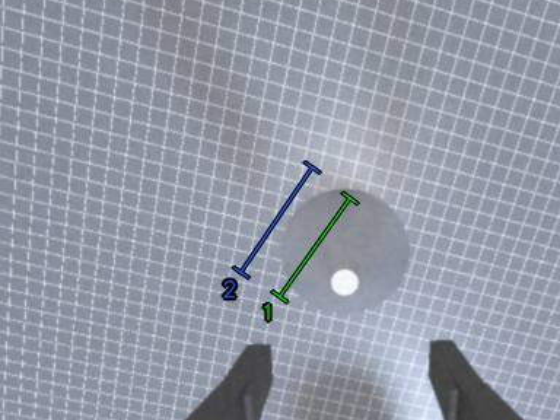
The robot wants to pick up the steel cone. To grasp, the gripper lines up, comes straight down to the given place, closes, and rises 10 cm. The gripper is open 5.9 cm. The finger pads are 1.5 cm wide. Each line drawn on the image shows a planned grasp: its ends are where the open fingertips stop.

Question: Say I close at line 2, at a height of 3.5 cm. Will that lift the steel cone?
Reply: No
